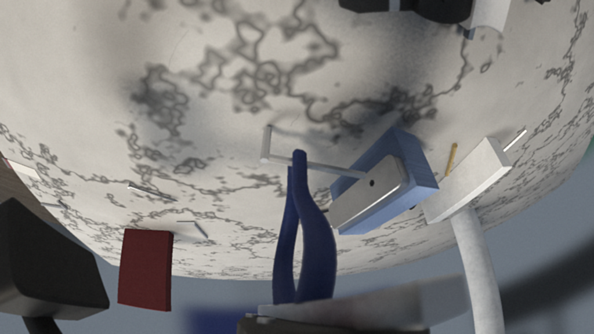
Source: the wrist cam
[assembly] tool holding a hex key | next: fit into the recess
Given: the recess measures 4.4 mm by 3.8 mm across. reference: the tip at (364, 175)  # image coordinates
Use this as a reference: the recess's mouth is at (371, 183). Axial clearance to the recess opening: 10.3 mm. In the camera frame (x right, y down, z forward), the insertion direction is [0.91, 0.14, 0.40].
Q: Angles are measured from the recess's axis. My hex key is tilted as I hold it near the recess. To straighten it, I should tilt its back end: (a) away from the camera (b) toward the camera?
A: b

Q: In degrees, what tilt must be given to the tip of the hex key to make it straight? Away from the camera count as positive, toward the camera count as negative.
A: +10°

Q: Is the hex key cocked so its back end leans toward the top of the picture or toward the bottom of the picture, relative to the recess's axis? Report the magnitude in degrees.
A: up, 1°

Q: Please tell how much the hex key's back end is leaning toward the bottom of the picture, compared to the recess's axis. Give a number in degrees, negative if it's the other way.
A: -1

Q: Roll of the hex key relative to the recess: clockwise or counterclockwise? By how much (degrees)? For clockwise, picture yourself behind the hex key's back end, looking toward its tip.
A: Hard to tell from this view: probably between 8° clockwise and 40° counterclockwise. A closer look or another angle would help.

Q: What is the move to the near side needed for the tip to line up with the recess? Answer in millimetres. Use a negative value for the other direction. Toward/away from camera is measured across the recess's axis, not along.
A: -5

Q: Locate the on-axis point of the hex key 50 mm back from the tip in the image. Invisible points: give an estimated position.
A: (267, 157)

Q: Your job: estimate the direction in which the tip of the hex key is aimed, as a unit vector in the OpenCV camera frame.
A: [0.96, 0.17, 0.24]

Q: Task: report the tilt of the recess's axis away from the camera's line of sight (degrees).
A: 47°

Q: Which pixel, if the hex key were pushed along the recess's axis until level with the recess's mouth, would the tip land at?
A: (378, 178)

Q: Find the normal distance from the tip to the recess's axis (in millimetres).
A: 6 mm
